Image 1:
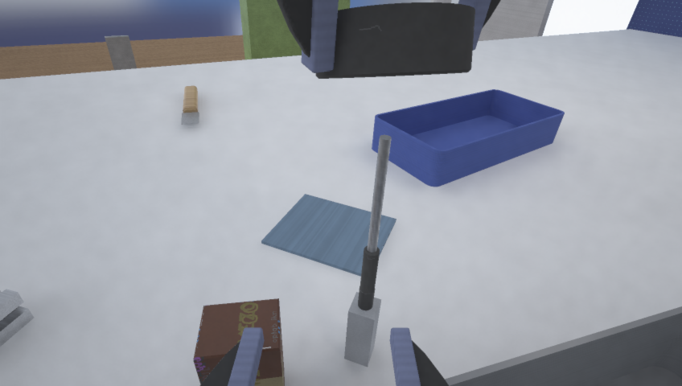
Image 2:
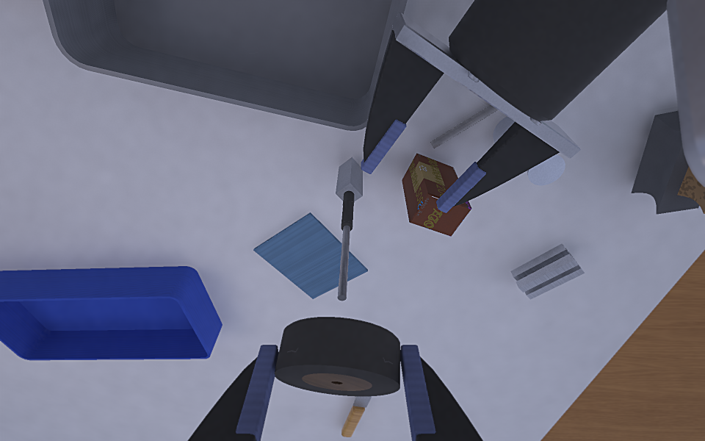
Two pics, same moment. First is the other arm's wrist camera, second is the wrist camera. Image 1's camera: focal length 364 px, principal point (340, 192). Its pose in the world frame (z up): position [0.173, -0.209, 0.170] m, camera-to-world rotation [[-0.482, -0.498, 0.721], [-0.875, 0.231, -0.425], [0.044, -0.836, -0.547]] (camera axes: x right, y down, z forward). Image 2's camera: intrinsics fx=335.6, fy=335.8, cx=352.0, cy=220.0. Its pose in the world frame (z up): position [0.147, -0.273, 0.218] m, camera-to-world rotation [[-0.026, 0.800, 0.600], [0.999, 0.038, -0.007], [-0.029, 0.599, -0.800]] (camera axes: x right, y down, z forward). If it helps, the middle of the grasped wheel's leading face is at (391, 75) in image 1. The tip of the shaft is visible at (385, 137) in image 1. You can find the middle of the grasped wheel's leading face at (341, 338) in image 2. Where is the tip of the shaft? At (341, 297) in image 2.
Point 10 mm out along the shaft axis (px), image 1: (389, 108)
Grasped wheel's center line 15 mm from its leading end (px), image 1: (391, 20)
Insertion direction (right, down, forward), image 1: [-0.04, 0.84, 0.55]
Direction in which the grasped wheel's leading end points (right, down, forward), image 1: [0.04, 0.95, 0.31]
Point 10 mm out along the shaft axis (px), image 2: (340, 316)
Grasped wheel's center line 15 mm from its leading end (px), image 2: (337, 380)
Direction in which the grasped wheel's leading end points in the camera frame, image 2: [0.09, -0.79, 0.61]
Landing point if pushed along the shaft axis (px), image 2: (344, 297)
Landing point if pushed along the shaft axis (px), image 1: (383, 138)
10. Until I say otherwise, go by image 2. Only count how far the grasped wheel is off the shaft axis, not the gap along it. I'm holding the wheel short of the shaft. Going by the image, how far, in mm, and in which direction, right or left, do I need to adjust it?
1 mm, left
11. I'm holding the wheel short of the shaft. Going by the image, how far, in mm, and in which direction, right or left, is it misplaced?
1 mm, right
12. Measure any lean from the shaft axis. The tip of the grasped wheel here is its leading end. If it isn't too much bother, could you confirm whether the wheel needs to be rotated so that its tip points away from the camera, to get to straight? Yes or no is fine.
Yes
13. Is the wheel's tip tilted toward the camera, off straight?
Yes.
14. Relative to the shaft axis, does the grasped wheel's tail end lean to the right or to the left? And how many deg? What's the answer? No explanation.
Left, 2.4 degrees
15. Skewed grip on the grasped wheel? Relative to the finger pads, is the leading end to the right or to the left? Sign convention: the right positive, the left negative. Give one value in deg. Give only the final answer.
4.9
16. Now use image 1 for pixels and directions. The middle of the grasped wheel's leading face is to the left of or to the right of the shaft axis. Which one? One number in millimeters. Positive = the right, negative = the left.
-1
